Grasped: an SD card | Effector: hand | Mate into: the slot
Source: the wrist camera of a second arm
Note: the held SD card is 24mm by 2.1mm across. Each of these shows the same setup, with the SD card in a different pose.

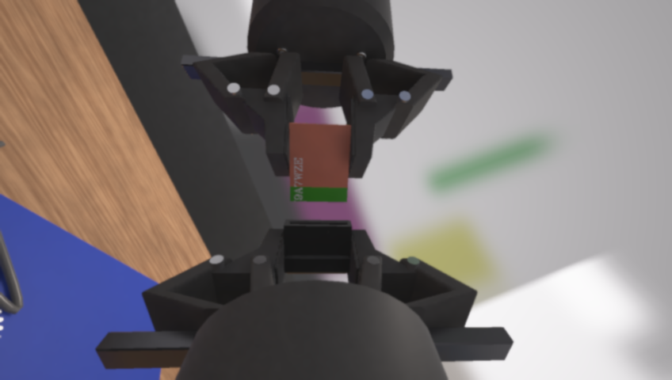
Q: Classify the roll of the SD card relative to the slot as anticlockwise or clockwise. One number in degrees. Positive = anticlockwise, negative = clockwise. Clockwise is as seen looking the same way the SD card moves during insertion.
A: 0

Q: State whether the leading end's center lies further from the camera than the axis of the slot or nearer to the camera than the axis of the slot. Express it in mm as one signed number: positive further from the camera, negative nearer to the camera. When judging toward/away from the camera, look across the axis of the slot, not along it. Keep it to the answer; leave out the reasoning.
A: 0
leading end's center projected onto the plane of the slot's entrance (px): (318, 222)
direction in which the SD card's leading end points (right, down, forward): [-0.04, 0.97, 0.26]
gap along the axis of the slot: 10 mm

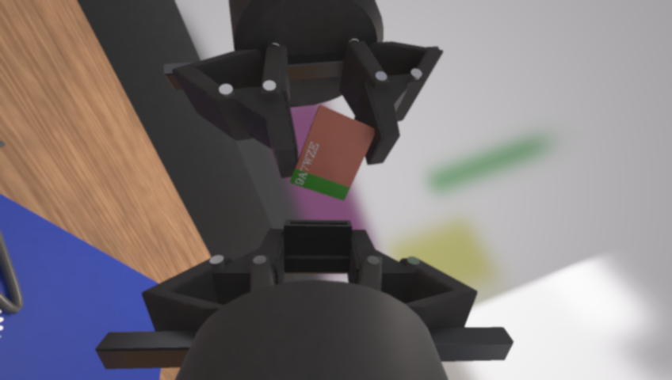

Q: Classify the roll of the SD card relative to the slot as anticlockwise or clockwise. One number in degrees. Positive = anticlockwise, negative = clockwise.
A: 9

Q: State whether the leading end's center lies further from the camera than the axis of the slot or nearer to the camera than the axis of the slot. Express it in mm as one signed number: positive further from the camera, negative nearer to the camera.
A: -3
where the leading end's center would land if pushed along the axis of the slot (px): (316, 225)
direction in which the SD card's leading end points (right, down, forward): [-0.39, 0.88, 0.27]
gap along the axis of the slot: 15 mm

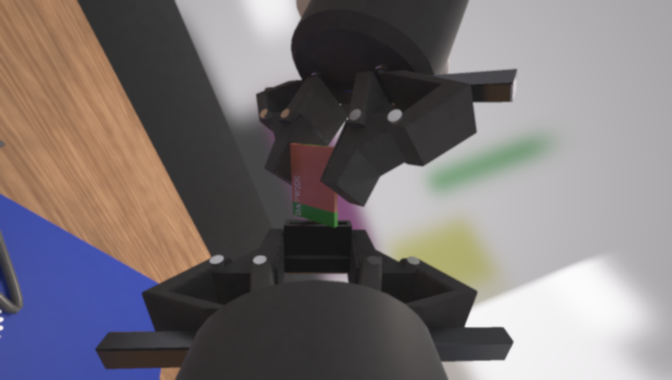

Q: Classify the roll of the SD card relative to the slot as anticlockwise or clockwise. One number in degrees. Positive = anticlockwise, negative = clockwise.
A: -42

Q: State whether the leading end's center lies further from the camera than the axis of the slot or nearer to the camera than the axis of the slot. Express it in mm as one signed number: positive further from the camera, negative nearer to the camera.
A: -1
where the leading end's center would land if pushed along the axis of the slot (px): (313, 223)
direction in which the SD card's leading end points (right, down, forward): [0.00, 0.97, 0.26]
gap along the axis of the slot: 2 mm

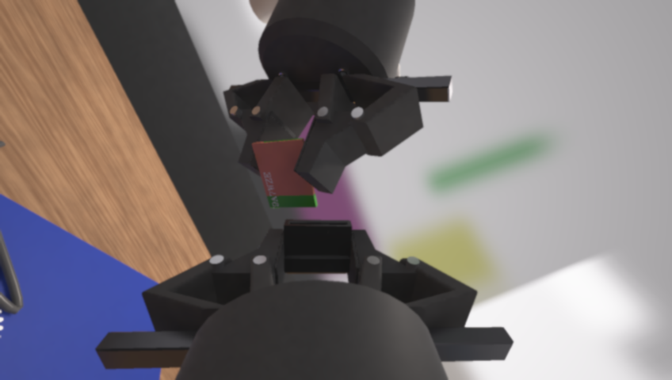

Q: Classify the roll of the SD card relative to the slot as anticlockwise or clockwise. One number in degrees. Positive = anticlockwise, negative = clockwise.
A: -19

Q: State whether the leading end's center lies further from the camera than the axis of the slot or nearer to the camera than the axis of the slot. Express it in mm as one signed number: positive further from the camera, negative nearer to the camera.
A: 13
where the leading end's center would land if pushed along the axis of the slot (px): (293, 212)
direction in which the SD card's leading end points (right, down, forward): [0.15, 0.90, 0.41]
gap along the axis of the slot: 3 mm

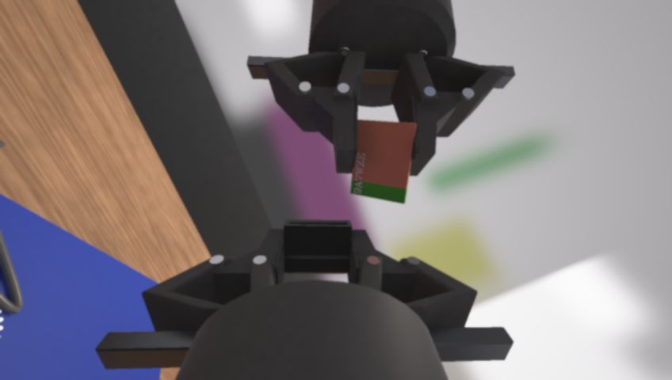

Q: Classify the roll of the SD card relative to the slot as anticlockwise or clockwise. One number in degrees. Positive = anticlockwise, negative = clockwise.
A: -30

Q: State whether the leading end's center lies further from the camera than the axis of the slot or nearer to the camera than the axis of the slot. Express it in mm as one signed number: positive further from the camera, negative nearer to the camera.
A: 3
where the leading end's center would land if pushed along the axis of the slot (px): (374, 223)
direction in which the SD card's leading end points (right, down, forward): [-0.07, 0.97, 0.25]
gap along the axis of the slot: 12 mm

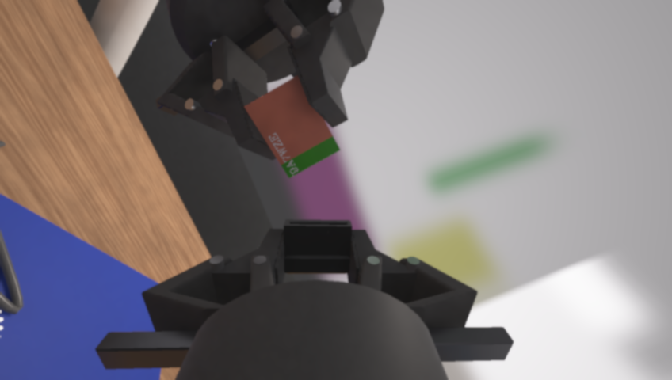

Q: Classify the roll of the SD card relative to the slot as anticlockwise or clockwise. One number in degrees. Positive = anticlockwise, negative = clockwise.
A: 1

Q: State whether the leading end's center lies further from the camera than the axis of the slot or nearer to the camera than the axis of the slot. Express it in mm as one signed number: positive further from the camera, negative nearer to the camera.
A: 1
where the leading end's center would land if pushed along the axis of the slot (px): (313, 222)
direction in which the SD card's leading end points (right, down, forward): [0.47, 0.83, 0.31]
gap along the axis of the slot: 26 mm
